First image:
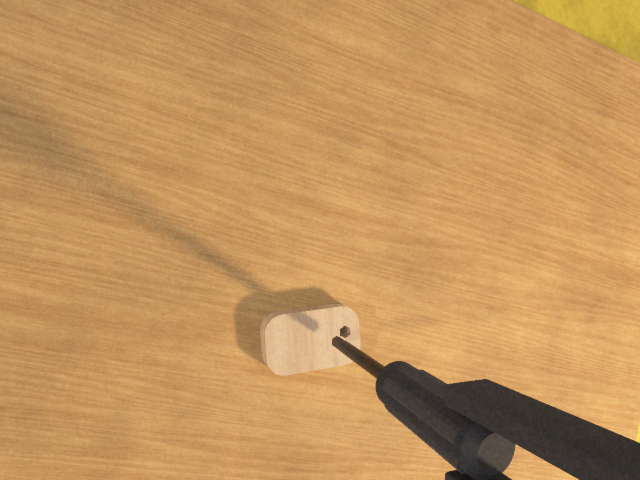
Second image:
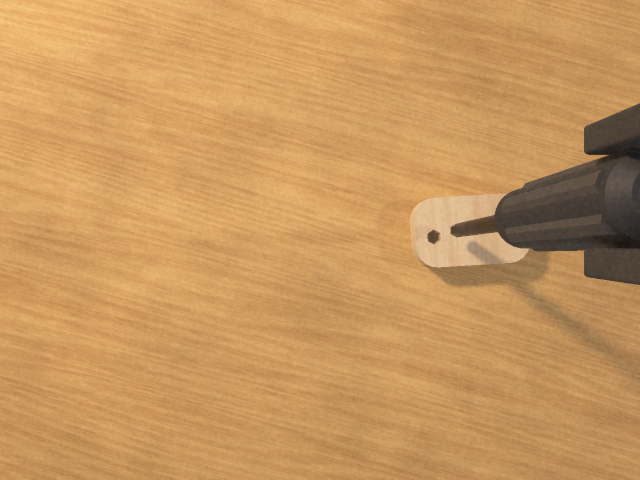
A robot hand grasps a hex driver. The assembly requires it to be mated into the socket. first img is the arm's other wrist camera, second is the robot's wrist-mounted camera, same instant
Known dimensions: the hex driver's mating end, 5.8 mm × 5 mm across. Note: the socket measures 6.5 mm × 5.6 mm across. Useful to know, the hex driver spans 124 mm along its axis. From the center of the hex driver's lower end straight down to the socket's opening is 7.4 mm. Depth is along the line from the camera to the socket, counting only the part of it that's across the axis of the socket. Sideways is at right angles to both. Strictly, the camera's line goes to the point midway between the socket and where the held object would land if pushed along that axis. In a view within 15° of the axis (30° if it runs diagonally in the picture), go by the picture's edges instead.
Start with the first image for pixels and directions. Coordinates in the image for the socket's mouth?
[345, 331]

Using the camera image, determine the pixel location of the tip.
[336, 341]

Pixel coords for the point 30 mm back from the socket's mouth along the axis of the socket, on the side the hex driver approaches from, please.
[369, 344]

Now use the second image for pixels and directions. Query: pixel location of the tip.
[456, 230]

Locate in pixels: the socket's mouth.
[434, 237]

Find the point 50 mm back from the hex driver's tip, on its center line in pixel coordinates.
[502, 222]

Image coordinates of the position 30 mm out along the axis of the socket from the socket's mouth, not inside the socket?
[452, 236]

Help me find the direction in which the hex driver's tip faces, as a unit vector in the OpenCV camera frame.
[-0.03, 0.04, 1.00]

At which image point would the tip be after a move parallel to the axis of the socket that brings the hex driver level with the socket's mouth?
[451, 230]

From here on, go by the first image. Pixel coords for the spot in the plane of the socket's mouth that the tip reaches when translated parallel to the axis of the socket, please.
[331, 338]

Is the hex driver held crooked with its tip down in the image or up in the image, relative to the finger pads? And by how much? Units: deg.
Up, 2 degrees

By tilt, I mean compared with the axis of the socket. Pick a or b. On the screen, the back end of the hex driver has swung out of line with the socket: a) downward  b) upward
a

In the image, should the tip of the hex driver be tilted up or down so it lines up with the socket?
down

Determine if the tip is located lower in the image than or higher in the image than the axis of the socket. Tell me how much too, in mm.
Lower, 6.1 mm

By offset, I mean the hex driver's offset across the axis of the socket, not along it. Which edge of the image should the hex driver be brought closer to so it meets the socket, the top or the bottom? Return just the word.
top

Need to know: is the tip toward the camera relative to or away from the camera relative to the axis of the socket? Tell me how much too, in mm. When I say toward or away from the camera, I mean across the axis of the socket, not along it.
Toward, 5.1 mm

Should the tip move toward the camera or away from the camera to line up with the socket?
Away

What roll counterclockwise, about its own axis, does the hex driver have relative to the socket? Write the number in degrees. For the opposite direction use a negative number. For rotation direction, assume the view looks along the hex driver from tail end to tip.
-4

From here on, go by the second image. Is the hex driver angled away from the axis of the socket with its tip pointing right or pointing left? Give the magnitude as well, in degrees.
Left, 1 degree

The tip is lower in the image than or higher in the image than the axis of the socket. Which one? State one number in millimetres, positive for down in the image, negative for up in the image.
-2.6

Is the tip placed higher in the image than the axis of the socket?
Yes
